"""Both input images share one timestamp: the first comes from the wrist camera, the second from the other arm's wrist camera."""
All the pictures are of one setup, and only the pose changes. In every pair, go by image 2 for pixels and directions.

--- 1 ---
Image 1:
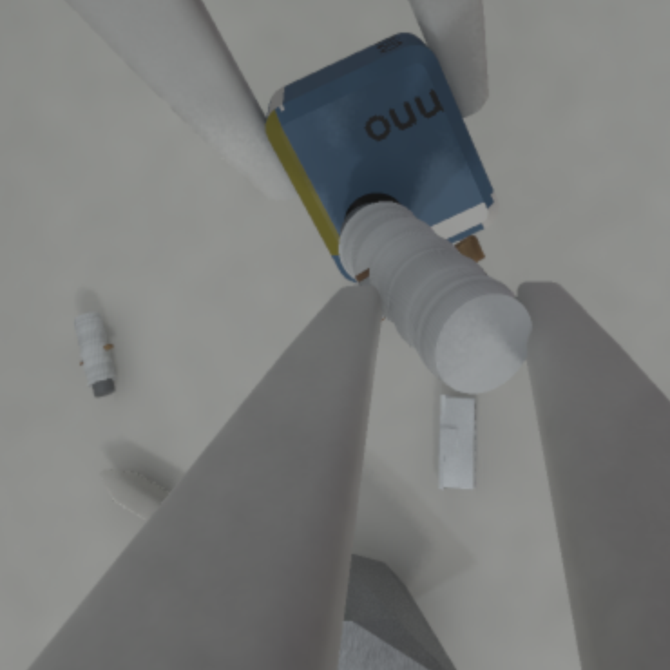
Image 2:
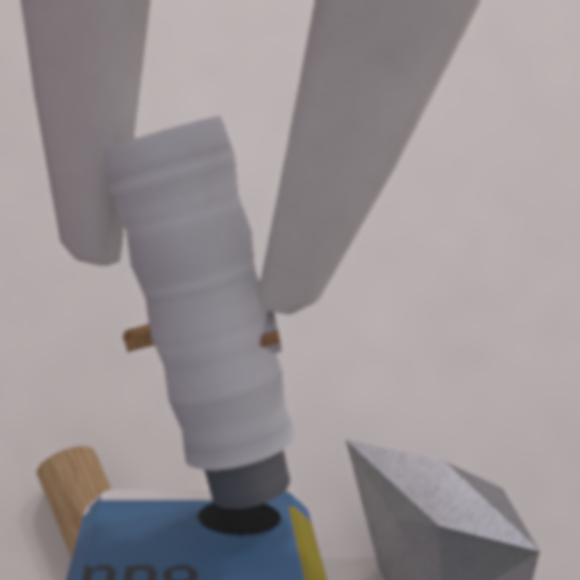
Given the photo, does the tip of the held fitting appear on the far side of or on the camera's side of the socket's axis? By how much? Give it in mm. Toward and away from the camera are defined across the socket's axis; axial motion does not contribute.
0 mm

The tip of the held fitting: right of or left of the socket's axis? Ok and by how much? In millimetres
1 mm right
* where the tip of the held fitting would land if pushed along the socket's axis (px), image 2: (250, 518)
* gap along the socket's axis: 4 mm

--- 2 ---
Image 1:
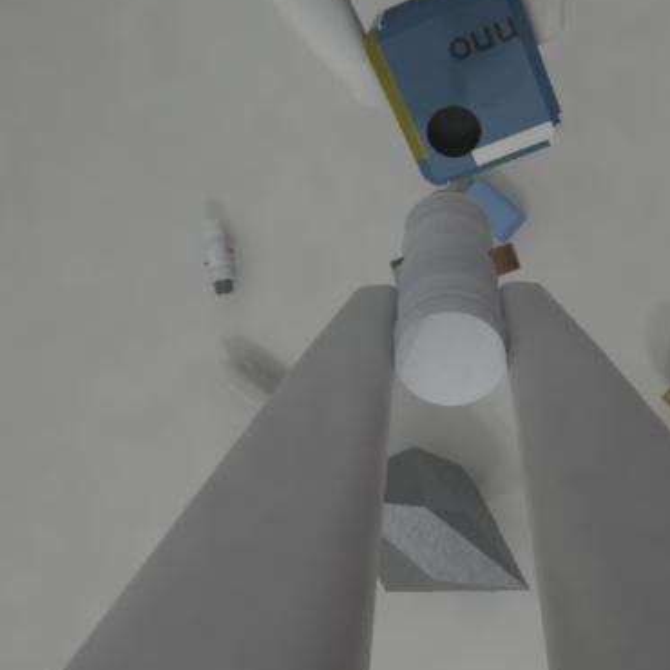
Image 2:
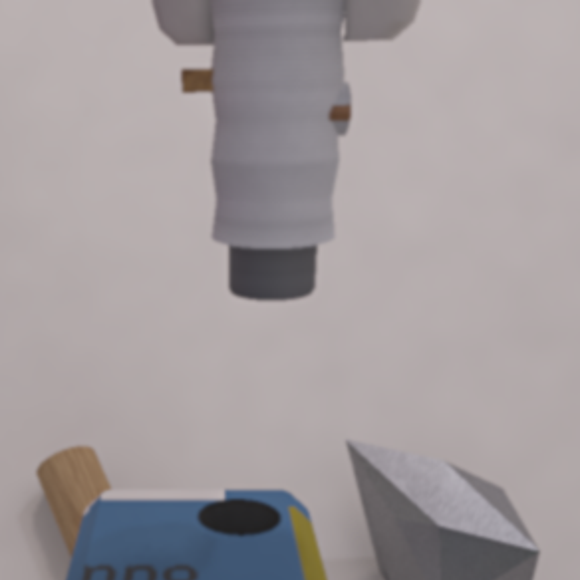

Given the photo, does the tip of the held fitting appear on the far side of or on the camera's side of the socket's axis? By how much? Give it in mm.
4 mm to the far side

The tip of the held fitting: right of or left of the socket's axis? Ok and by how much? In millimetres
3 mm right
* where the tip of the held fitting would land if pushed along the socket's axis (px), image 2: (263, 502)
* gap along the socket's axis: 27 mm

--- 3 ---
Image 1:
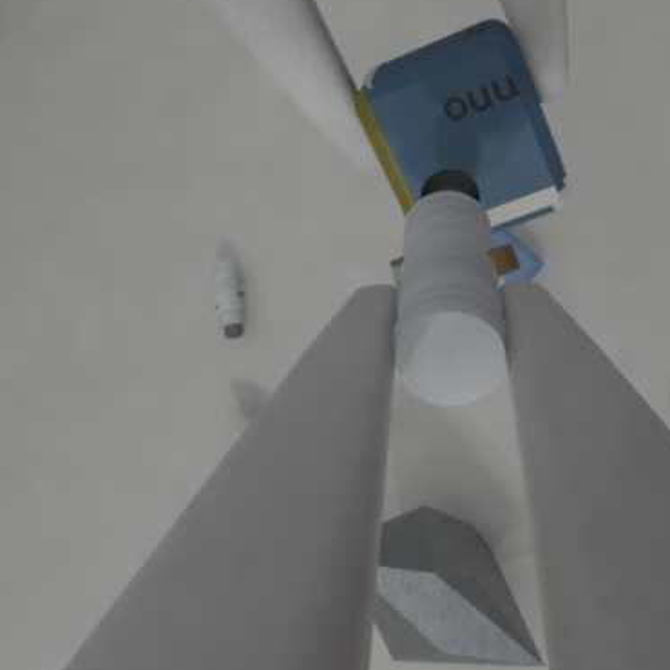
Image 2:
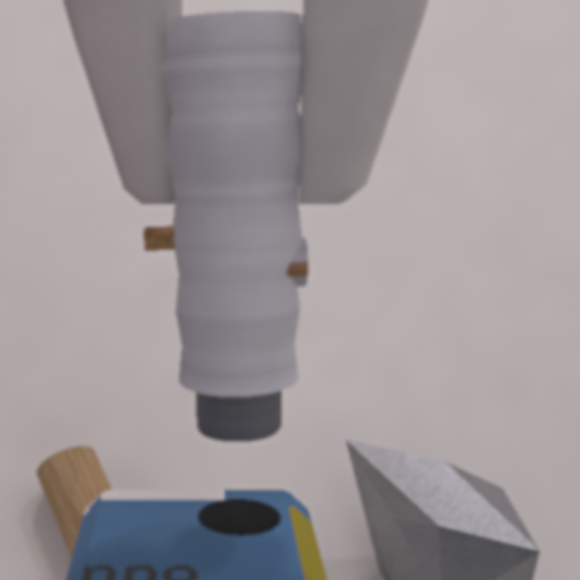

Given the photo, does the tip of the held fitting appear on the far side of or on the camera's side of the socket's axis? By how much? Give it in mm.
1 mm to the camera's side

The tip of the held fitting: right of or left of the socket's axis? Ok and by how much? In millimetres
0 mm
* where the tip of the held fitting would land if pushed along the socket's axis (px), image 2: (236, 521)
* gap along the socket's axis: 12 mm

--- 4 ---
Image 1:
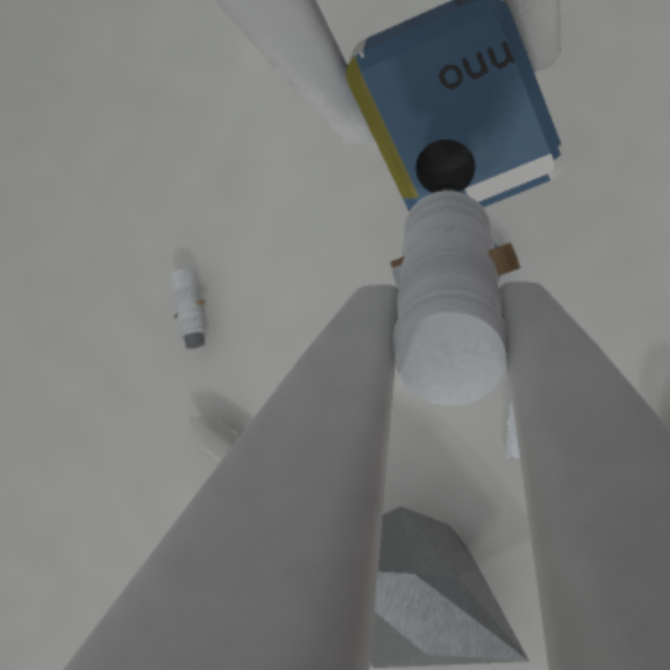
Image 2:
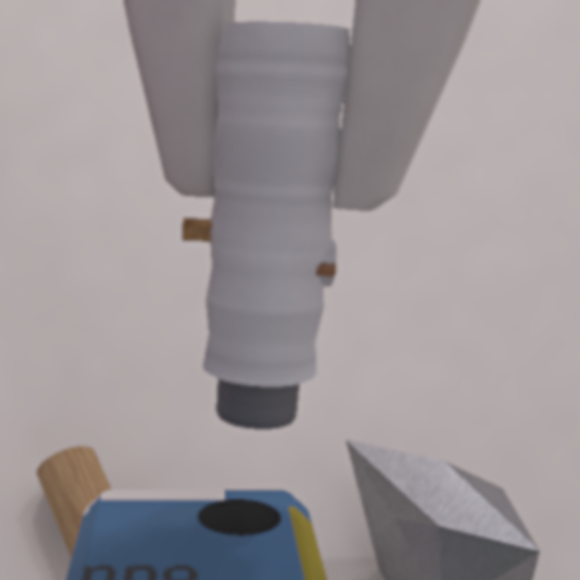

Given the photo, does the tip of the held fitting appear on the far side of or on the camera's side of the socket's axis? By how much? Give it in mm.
4 mm to the far side

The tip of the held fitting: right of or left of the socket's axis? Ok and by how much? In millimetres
2 mm right
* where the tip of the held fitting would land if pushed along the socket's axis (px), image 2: (252, 503)
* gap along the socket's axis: 12 mm

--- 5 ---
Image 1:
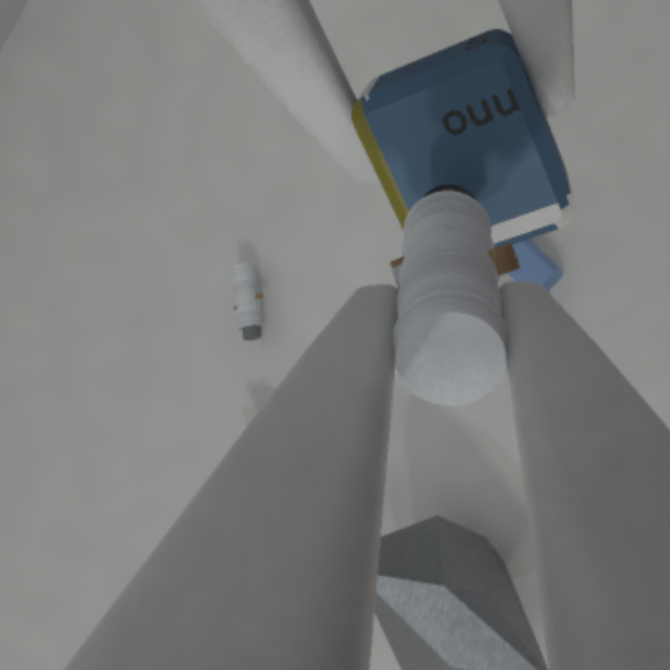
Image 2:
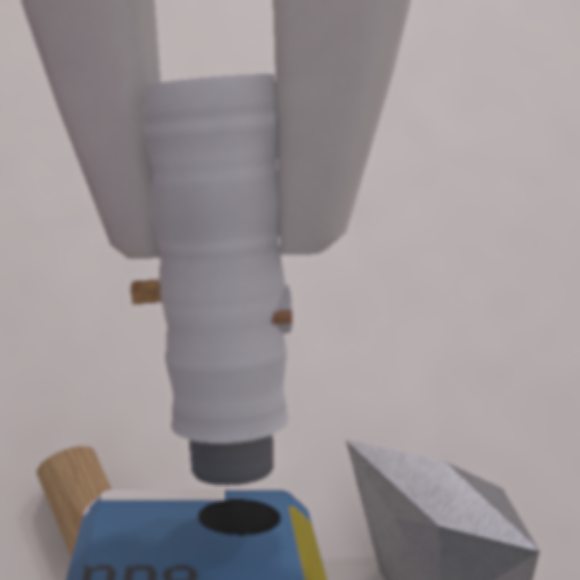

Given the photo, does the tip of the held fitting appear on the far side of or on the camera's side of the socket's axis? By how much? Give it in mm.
2 mm to the camera's side

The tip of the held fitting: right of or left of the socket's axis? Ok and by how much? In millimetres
1 mm left
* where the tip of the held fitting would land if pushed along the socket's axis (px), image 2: (231, 524)
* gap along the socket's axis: 7 mm

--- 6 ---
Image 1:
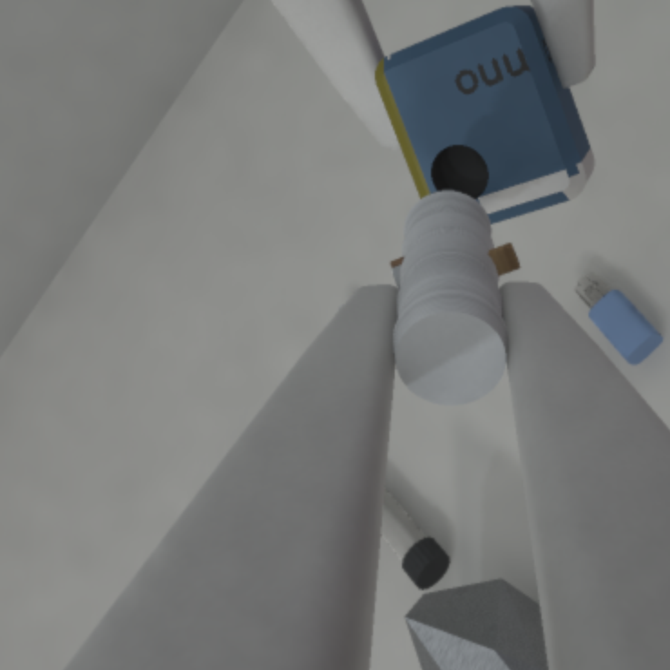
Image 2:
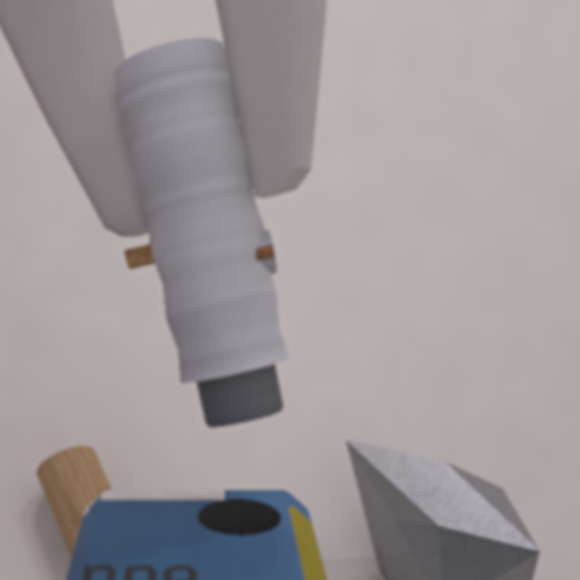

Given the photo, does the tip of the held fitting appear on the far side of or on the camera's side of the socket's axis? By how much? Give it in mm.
5 mm to the far side

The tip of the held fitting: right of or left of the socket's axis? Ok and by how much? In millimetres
0 mm
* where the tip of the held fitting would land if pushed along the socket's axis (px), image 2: (242, 500)
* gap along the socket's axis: 11 mm
